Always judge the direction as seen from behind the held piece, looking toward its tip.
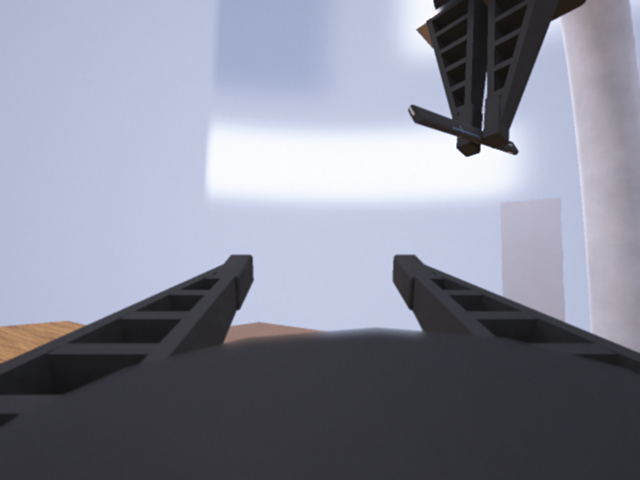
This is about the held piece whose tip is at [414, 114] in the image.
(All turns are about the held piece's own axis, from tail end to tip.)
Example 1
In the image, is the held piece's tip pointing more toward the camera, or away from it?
Toward
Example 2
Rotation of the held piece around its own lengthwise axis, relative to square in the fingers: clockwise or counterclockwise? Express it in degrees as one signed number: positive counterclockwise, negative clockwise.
-22.1
